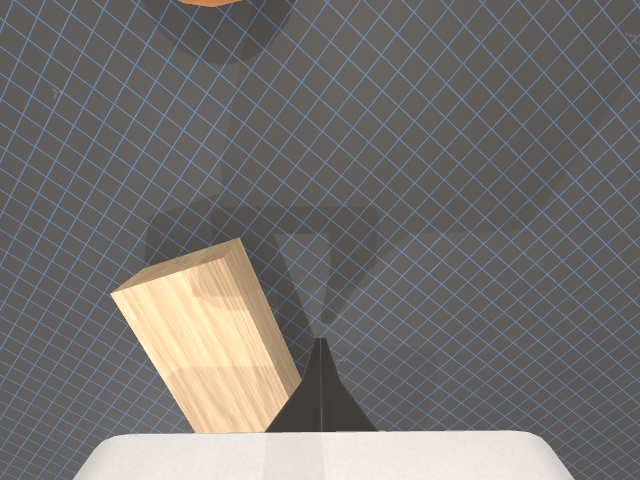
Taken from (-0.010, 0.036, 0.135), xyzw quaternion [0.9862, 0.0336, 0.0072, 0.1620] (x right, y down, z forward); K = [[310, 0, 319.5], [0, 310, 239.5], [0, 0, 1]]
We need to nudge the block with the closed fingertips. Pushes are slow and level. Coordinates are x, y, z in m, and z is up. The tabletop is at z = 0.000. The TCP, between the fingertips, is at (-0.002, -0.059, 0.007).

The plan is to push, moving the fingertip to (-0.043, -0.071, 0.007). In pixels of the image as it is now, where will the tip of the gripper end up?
(237, 358)

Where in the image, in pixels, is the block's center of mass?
(231, 365)

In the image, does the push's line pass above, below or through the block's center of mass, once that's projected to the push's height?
Through it

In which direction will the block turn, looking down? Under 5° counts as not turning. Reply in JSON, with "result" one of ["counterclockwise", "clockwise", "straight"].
{"result": "straight"}
